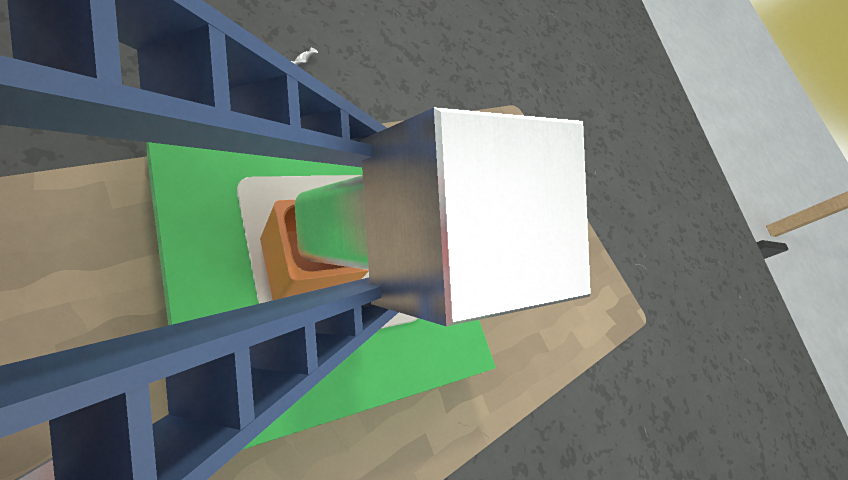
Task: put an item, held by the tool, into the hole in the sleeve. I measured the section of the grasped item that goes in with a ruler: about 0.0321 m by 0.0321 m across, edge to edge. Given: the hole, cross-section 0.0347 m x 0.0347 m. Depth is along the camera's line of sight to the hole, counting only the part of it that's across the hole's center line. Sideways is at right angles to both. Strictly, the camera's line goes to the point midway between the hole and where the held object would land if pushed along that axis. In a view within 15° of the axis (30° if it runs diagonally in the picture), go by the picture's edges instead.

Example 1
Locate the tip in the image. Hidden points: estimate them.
x=330, y=224
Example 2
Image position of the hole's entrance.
x=324, y=235
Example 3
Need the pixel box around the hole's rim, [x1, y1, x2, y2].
[281, 202, 365, 272]
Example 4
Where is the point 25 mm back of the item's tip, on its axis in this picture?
x=351, y=223
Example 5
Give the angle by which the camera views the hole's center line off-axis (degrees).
31°
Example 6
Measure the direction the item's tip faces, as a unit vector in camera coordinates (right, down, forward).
[-0.52, -0.01, 0.85]
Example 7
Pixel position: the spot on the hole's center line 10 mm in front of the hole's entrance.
x=330, y=226
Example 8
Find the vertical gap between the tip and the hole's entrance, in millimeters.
13 mm
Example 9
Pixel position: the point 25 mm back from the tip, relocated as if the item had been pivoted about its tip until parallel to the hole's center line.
x=347, y=198
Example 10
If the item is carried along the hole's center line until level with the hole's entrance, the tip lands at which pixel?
x=322, y=236
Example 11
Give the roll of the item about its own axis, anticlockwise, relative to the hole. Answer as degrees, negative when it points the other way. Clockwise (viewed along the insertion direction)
-1
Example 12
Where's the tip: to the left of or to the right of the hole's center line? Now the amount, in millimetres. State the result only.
Left, 1 mm
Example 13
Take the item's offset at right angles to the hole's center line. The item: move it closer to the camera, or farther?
Farther
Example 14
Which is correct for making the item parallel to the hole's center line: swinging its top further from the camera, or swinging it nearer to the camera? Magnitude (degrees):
Further, 20°
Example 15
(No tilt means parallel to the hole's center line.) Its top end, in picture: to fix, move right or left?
left
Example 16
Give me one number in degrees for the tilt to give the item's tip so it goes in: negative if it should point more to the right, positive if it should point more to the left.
-16°
